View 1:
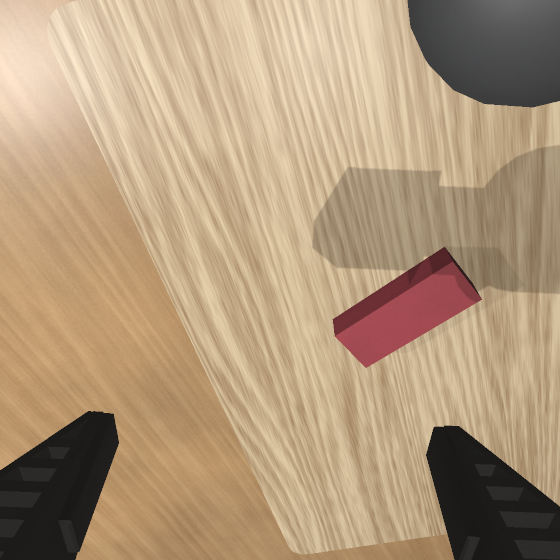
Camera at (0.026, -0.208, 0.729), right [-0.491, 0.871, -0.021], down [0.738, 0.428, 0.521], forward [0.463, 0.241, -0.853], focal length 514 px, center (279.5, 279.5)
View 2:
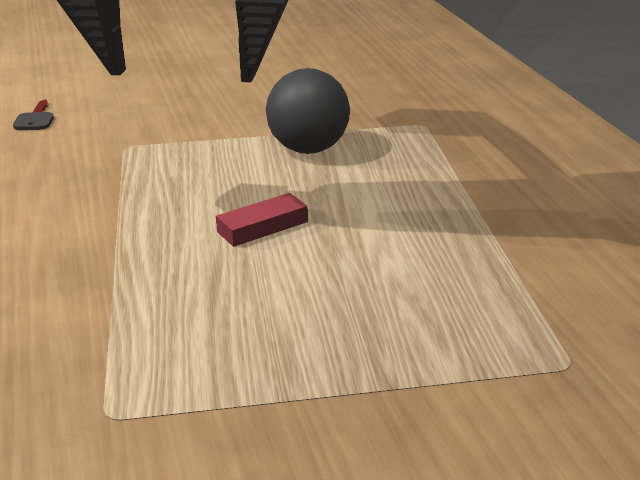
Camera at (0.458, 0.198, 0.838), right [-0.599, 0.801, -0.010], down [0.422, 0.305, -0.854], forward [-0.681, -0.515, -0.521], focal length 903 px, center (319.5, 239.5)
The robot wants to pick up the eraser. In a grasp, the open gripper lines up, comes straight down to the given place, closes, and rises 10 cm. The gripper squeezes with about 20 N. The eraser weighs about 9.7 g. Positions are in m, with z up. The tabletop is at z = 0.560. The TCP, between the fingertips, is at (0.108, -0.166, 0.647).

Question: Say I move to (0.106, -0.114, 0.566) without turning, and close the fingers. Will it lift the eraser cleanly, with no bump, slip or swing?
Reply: Yes

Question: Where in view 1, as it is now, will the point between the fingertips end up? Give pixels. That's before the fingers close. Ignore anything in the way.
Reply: (399, 318)

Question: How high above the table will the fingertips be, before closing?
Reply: 0.006 m

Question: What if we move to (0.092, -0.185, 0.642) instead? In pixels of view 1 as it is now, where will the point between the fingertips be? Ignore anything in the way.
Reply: (234, 344)

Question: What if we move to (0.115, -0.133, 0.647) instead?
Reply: (373, 499)

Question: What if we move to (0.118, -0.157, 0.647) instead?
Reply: (285, 471)

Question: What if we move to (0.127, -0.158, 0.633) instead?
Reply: (266, 448)

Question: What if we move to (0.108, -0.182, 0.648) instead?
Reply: (209, 415)
